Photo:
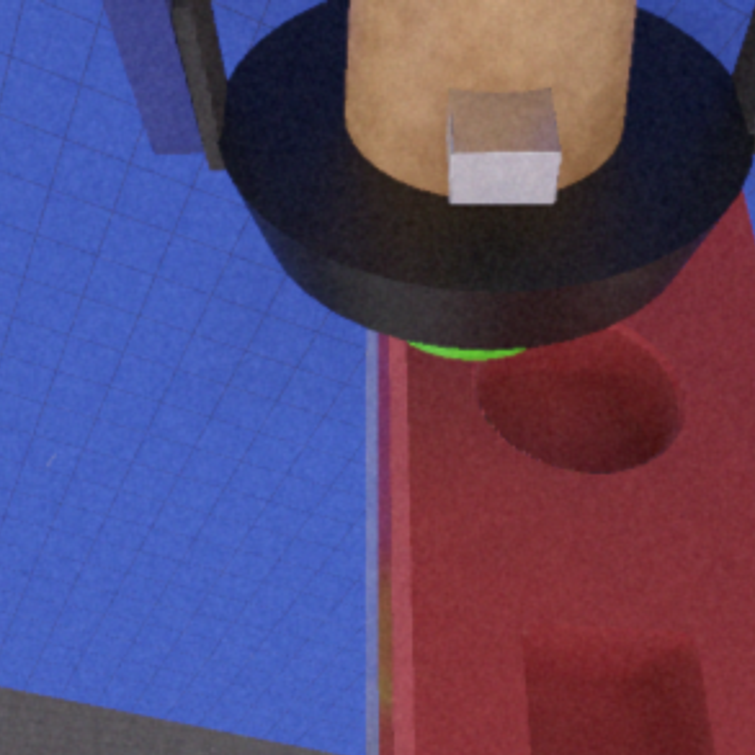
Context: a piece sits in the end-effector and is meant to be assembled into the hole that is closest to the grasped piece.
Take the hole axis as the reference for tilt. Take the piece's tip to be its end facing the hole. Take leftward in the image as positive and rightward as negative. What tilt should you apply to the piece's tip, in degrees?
7°
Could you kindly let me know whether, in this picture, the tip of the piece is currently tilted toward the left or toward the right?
The tip is tilted toward the right.
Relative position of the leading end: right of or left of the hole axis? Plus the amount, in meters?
Left, 0.0160 m
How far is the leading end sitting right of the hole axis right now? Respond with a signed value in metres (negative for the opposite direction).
-0.0160
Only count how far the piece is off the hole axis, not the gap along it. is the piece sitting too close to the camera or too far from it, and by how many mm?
too close to the camera, 9.2 mm
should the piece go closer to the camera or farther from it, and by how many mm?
farther from the camera, 9.2 mm
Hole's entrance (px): (578, 388)
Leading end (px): (470, 289)
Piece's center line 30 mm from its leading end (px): (489, 33)
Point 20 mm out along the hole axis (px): (621, 269)
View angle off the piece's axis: 50°
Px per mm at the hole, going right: 7.7
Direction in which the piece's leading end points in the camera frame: [0.00, 0.56, 0.83]
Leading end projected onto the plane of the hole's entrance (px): (445, 404)
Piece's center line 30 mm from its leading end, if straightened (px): (526, 43)
